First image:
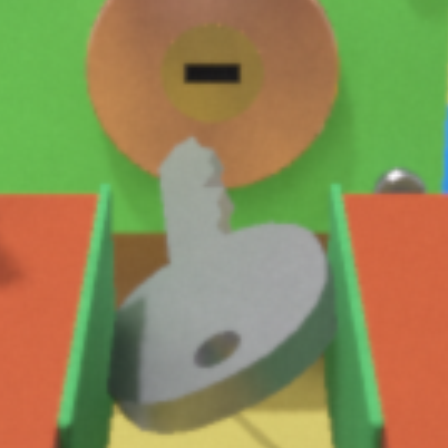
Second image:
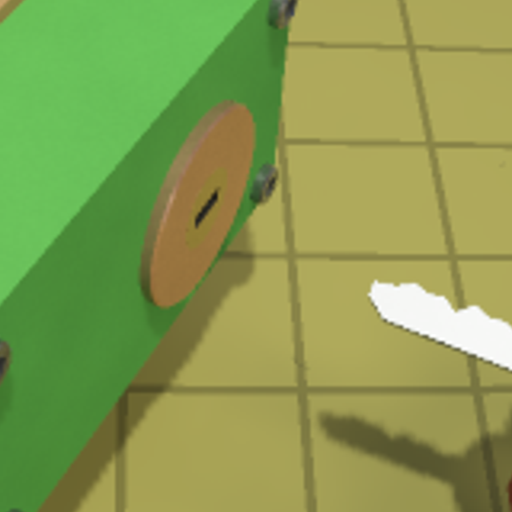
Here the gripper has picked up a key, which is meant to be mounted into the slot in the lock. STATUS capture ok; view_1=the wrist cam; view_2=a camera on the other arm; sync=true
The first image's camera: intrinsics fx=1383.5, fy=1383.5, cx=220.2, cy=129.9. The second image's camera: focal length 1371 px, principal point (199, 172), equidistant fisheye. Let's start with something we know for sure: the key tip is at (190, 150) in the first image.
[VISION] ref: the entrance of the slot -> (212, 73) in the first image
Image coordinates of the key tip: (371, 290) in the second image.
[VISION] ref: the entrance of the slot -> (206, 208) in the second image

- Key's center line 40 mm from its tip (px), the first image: (227, 371)
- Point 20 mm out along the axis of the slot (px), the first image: (211, 129)
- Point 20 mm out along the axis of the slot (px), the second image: (336, 262)
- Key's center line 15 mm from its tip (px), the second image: (475, 331)
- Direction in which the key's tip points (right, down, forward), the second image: [-0.91, -0.36, 0.20]
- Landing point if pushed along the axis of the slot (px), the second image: (199, 217)
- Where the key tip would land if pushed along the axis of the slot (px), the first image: (194, 73)

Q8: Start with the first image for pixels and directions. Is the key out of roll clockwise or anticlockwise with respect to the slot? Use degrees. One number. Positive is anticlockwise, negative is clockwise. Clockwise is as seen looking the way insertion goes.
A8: 27

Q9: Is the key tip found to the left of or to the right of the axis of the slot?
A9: Left

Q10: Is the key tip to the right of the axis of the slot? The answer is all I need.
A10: No

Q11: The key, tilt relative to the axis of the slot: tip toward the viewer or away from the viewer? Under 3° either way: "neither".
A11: Toward

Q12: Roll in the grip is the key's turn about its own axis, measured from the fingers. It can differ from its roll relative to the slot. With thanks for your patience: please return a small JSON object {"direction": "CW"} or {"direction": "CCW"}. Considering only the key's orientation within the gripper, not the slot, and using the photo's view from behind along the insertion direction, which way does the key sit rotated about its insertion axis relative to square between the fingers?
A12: {"direction": "CCW"}

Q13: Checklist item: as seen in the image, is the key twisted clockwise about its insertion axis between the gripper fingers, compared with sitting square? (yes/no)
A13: No
